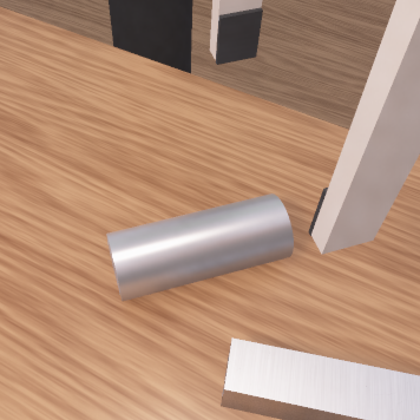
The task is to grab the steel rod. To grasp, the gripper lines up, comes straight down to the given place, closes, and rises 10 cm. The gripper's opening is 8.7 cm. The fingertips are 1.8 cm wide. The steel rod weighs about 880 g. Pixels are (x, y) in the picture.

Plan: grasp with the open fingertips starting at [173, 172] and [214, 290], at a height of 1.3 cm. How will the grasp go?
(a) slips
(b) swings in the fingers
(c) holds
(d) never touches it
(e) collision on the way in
c
